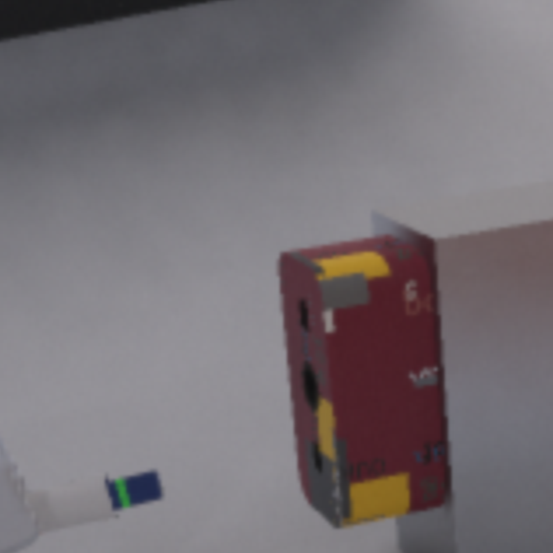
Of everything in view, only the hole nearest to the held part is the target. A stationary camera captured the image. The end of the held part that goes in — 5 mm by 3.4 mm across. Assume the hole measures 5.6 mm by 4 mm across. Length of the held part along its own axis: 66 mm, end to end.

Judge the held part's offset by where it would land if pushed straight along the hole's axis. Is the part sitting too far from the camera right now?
Yes
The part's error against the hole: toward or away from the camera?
Away
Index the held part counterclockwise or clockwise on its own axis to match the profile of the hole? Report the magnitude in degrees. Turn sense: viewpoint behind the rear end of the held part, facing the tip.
Hard to tell from this view: somewhere between 48° clockwise and 6° counterclockwise. A closer look or another angle would help.
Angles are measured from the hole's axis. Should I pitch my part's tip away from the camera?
Yes.
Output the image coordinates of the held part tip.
(159, 482)
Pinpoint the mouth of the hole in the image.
(317, 456)
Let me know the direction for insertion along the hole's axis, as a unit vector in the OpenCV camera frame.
[0.94, -0.19, 0.28]
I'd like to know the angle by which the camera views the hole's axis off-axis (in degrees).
73
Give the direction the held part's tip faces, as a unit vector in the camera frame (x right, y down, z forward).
[0.97, -0.24, -0.03]
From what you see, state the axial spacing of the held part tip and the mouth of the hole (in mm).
26.5
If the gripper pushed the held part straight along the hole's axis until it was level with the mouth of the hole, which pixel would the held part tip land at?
(310, 452)
